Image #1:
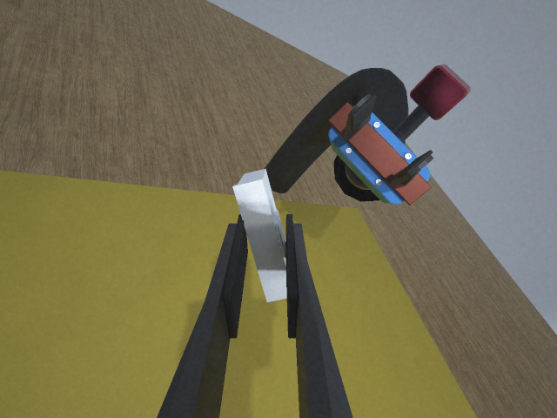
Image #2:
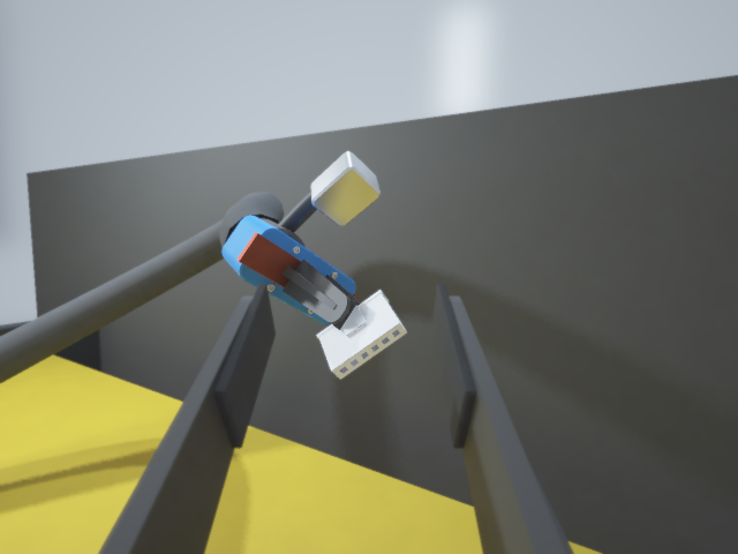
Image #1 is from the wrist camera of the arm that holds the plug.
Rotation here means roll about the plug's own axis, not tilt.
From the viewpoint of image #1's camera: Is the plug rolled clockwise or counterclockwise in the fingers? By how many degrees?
counterclockwise, 14 degrees
